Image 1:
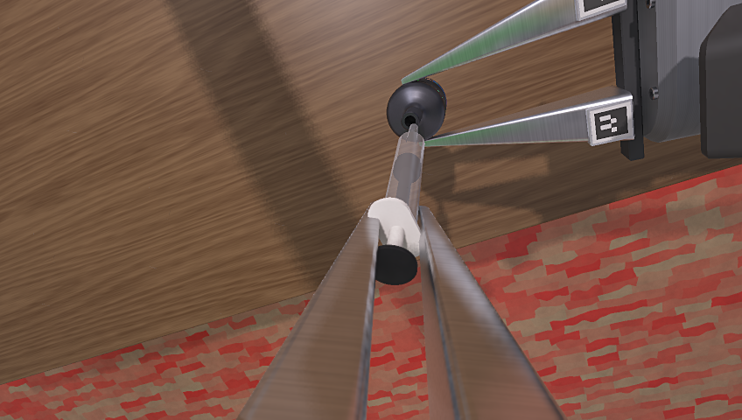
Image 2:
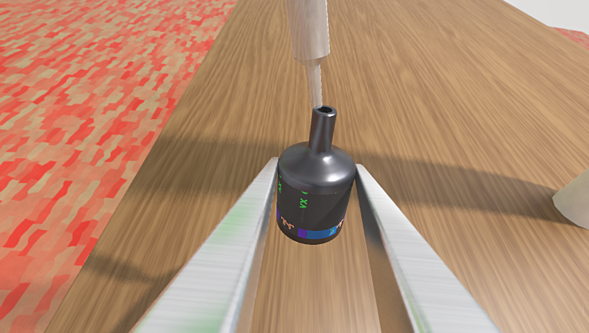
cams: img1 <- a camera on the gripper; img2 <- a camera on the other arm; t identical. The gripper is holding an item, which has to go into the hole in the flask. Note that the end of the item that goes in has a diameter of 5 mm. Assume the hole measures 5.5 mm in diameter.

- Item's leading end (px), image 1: [413, 127]
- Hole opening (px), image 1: [410, 121]
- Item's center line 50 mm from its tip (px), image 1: [404, 183]
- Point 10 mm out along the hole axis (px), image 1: [407, 125]
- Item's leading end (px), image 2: [316, 106]
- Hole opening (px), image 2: [324, 109]
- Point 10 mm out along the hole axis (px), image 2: [328, 82]
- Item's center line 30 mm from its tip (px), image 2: [306, 10]
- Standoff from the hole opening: 1 mm
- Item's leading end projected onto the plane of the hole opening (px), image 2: [316, 110]
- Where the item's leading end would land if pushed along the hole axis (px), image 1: [414, 127]
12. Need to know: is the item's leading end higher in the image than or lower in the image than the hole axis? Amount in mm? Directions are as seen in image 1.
Lower, 3 mm
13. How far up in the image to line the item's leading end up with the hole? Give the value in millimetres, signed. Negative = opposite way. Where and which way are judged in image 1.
+3
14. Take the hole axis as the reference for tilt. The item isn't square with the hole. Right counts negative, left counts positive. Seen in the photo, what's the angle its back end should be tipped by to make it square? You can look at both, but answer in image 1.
3°
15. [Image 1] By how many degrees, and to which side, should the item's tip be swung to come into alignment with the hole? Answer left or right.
3 degrees, right
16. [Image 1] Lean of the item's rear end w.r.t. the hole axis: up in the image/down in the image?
Down
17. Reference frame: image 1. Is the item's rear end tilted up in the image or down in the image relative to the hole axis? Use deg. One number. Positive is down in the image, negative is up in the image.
+12
